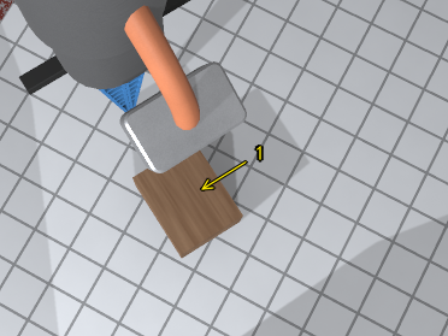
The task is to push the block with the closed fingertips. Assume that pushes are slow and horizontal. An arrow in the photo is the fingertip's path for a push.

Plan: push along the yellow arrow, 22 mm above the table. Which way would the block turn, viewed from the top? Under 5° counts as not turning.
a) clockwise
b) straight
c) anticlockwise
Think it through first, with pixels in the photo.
The push goes from (245, 162) to (202, 188).
In the photo, it goes mostly left.
The center of mass is at (187, 200).
The push's line passes through the center of mass.
Pushing left, through the center of mass, slides it with almost no turn.
Answer: b
